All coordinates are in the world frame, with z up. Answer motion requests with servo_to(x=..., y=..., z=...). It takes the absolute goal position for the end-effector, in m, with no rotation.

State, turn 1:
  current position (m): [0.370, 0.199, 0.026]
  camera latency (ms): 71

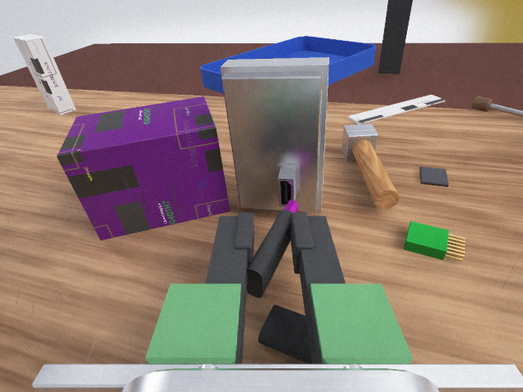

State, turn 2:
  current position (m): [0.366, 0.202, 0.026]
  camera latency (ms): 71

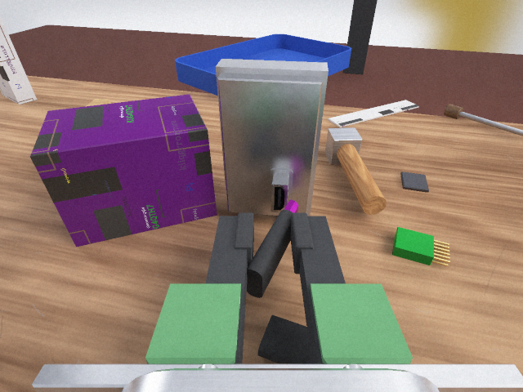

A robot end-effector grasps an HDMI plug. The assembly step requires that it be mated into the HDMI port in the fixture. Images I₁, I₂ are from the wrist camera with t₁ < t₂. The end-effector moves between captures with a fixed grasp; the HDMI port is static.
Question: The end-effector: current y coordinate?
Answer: 0.202 m
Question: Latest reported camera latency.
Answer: 71 ms
